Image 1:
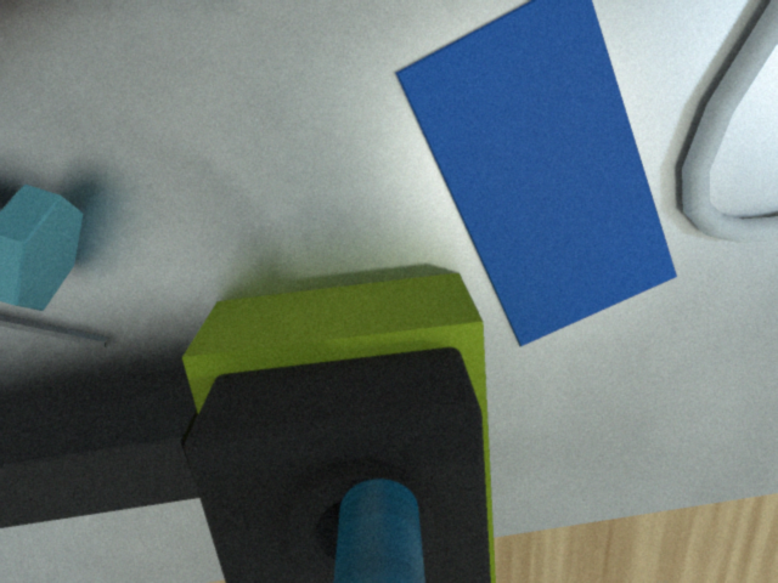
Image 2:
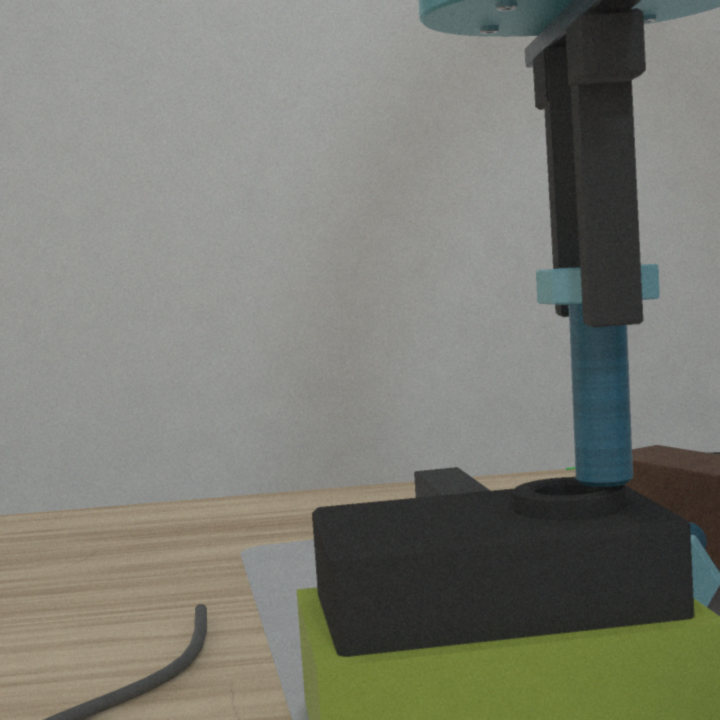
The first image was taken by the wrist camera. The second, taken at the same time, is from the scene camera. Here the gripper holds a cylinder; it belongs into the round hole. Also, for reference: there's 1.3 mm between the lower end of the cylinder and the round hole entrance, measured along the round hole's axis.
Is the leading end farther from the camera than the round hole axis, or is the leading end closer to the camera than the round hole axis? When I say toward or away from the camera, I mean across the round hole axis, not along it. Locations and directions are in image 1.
closer
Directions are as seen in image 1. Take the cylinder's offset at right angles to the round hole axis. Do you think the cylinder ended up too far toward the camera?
Yes
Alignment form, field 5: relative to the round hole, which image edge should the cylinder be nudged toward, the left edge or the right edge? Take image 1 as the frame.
Left edge
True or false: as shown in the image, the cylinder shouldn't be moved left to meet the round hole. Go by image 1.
False
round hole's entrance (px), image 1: (361, 535)
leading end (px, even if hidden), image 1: (379, 505)
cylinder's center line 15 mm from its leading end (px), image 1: (379, 571)
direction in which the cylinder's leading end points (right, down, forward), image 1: [-0.02, -0.36, 0.93]
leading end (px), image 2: (604, 482)
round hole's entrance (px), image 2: (568, 487)
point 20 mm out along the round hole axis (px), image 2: (564, 411)
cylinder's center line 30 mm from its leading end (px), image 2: (599, 366)
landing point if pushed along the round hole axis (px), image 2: (604, 487)
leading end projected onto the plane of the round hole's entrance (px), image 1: (379, 500)
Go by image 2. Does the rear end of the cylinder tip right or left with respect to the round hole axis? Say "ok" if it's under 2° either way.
ok
